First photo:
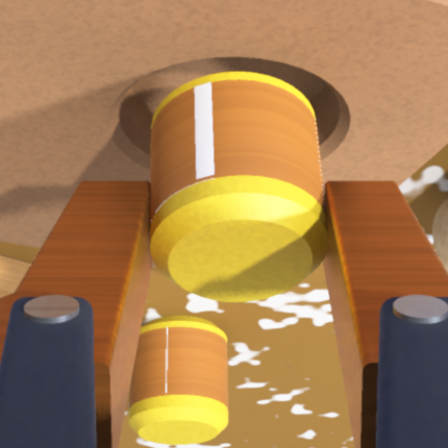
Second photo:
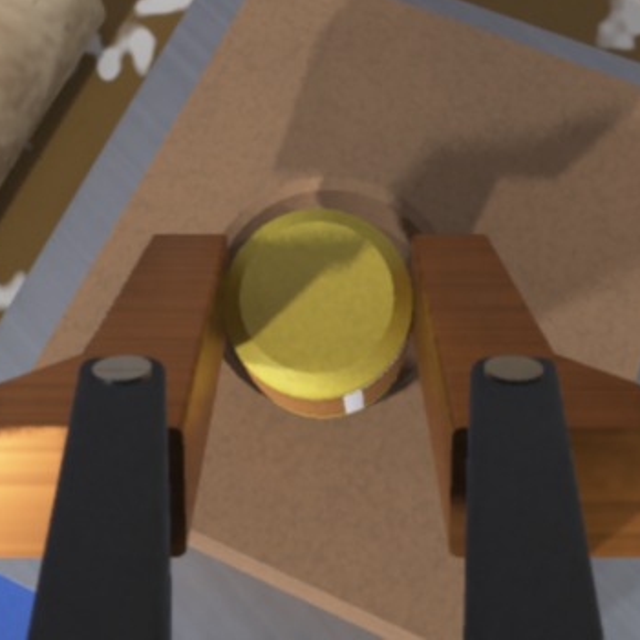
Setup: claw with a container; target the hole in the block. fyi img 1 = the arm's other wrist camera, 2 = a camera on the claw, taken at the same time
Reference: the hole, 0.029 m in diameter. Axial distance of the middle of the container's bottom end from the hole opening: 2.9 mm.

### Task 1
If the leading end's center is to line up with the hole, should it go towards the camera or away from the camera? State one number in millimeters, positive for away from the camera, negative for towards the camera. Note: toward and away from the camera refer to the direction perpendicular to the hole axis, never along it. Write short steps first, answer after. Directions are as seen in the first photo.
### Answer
The first photo: leading end at [233, 115], hole at [229, 125]
The second photo: leading end at [325, 334], hole at [329, 289]
Let g be the gap along the axis, d the offset away from the first photo's camera, and s the offset to the right in the first photo
s ≈ 0.5 mm
In the first photo it looks -1.2 mm out along the axis: 0.85 g + 0.52 d = -1.2
In the second photo it looks -5.4 mm out along the axis: 0.37 g + 0.93 d + 0.03 s = -5.4
Solving: g = 2.8 mm, d = -7.0 mm
So: +7.0

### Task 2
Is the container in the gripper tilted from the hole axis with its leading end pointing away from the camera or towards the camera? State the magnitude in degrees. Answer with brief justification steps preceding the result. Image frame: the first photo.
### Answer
Leading end at [233, 115]
20 mm back along its center line: [239, 249]
If it were straight, that would be at [236, 263]
The difference has a component of 12.3 px towards the camera
At about 3.81 px/mm, that's 12.3 / 3.81 = 3.2 mm
Its rear end leans asin(3.2 / 20) = 9° that way, so its leading end points away from the camera
So: 9° away

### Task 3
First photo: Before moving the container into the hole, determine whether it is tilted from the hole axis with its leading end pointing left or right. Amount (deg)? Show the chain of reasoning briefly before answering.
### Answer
Leading end at [233, 115]
20 mm back along its center line: [239, 249]
If it were straight, that would be at [236, 263]
The difference has a component of 3.9 px right
At about 8.79 px/mm, that's 3.9 / 8.79 = 0.4 mm
Its rear end leans asin(0.4 / 20) = 1° that way, so its leading end points left
So: 1° left
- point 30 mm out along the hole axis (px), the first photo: [233, 345]
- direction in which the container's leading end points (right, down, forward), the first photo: [-0.04, -0.72, 0.69]
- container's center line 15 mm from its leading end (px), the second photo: [319, 309]
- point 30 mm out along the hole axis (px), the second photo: [324, 182]
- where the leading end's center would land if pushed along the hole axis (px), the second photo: [325, 342]
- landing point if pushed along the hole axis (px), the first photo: [232, 96]

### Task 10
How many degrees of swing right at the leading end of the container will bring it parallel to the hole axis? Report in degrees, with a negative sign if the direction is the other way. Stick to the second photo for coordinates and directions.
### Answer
-2
